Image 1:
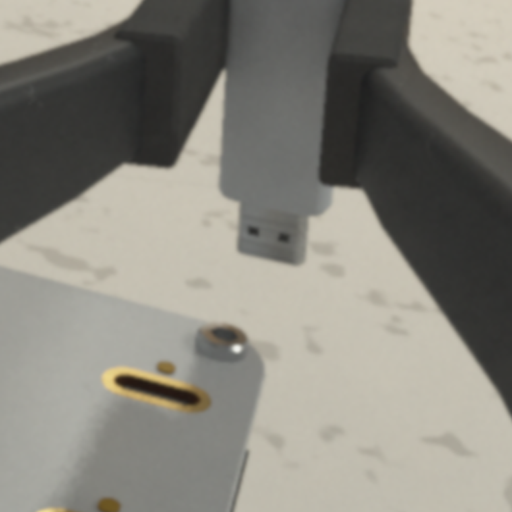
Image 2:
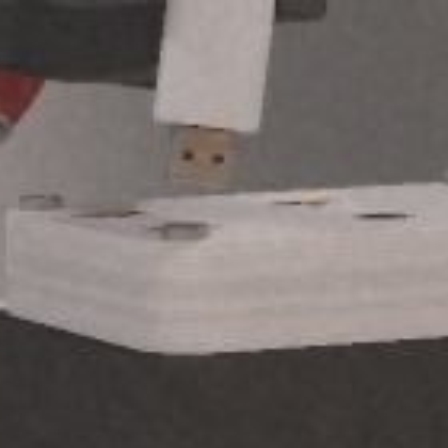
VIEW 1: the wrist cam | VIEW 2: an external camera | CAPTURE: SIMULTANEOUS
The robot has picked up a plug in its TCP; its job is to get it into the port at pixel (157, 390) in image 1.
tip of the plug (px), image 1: (270, 256)
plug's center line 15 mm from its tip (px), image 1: (279, 134)
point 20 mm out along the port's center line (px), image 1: (201, 210)
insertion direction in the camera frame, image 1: [-0.26, 0.92, 0.29]
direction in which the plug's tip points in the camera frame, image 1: [-0.09, 0.94, 0.34]
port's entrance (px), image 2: (183, 228)
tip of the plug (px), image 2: (198, 184)
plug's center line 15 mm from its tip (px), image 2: (213, 61)
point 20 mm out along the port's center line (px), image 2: (181, 70)
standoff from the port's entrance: 0.74 cm
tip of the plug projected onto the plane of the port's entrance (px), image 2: (198, 245)
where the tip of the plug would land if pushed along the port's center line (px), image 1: (255, 313)
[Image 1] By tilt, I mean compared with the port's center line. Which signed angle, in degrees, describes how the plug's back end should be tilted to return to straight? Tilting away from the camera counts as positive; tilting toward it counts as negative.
+2.6°
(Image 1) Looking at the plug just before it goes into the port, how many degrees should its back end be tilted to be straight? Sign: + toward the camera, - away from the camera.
-2.6°
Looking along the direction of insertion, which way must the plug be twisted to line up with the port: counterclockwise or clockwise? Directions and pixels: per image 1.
counterclockwise
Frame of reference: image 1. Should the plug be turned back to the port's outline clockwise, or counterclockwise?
counterclockwise
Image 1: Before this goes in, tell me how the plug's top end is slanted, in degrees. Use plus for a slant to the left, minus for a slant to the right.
+9.8°
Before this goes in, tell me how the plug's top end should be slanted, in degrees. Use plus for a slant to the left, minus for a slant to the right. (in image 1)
-9.8°
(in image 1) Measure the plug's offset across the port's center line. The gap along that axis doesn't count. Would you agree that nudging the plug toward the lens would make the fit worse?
No
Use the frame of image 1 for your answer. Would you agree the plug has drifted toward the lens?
No
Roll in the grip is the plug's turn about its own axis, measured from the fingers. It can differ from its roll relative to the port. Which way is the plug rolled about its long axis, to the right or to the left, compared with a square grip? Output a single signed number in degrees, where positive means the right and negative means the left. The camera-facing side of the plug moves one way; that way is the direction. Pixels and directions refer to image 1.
-13.3
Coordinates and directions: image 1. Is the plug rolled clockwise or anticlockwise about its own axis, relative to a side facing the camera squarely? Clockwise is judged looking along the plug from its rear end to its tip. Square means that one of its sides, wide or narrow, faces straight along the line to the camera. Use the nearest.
clockwise
